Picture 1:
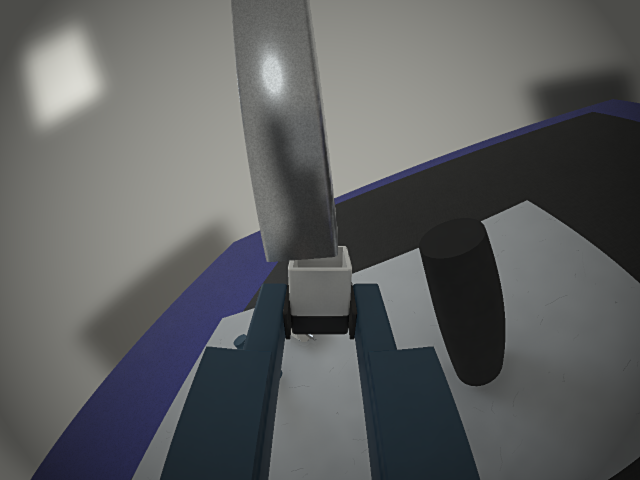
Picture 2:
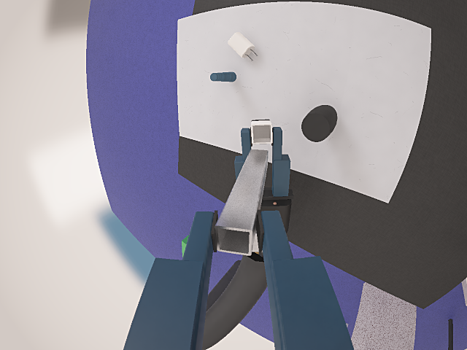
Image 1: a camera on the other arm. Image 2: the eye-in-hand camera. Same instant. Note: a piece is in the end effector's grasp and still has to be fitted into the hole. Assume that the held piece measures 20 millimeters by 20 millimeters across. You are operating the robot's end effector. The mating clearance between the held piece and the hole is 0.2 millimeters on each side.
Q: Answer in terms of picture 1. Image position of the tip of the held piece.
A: x=305, y=245
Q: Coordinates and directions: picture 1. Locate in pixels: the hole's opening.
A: x=319, y=256
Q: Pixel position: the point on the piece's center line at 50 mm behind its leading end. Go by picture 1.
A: x=282, y=76
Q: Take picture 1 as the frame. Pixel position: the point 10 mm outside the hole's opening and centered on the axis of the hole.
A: x=319, y=233
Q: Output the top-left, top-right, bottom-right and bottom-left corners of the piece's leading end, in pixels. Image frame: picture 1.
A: x=279, y=237, x=337, y=232, x=338, y=256, x=265, y=262
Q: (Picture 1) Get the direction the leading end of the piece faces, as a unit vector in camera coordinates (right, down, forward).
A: [0.12, 0.93, 0.34]
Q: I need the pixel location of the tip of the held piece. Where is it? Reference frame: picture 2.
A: x=259, y=158
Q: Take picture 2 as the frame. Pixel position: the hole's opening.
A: x=261, y=133
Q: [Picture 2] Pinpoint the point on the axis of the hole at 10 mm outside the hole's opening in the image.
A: x=262, y=136
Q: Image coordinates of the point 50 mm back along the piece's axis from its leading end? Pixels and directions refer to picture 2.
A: x=253, y=177
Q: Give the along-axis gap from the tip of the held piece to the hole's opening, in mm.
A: 14 mm
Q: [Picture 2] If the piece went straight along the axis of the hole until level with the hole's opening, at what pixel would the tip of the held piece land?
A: x=258, y=154
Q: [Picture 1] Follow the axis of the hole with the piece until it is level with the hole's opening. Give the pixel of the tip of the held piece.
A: x=306, y=286
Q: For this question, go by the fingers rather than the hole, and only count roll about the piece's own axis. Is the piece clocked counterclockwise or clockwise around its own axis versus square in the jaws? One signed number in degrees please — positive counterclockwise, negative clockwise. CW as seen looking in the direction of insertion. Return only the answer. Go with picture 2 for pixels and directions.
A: 0
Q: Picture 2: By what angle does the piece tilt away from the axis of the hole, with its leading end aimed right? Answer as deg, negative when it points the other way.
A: +7
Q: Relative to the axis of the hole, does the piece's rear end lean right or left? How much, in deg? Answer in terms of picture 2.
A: left, 7 degrees
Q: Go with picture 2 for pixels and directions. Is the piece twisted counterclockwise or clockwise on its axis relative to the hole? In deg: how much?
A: clockwise, 4 degrees
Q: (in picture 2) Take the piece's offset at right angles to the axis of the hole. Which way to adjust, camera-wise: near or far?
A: Near.
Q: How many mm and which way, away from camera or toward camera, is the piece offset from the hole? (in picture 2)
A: 24 mm away from the camera.
